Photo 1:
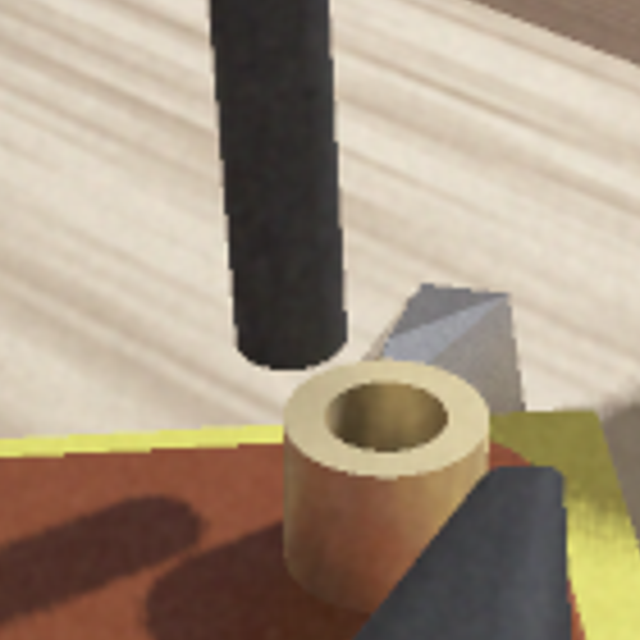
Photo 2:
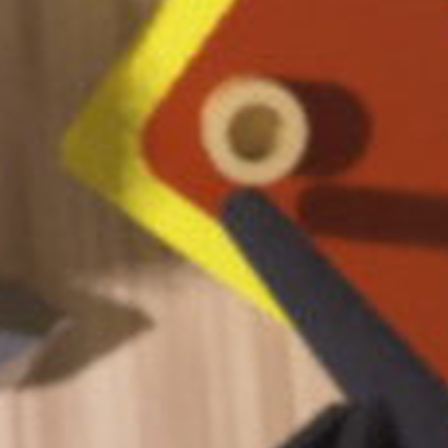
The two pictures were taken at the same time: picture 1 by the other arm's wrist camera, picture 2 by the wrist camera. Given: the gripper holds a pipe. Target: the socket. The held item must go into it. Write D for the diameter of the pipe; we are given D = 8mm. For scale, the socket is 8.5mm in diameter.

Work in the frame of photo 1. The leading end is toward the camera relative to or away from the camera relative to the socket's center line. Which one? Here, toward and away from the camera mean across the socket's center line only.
away
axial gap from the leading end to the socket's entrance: 0.4 mm
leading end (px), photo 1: (291, 338)
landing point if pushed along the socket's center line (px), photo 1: (291, 342)
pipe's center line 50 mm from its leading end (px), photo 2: (312, 293)
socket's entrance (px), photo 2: (256, 133)
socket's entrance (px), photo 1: (386, 416)
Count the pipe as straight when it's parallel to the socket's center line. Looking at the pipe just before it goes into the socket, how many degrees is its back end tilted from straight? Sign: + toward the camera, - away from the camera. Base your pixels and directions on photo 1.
+2°
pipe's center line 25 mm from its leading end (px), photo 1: (270, 27)
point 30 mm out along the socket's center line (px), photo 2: (277, 165)
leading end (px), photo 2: (247, 215)
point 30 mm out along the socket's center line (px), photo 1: (392, 18)
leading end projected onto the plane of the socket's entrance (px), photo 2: (247, 214)
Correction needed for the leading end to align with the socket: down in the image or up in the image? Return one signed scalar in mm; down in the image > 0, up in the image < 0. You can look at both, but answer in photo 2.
-11.3
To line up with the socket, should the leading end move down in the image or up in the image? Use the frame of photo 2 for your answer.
up
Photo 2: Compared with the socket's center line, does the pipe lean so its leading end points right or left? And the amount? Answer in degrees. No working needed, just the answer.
left, 4 degrees
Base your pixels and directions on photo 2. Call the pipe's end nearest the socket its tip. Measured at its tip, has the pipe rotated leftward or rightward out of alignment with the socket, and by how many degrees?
Leftward, 4°
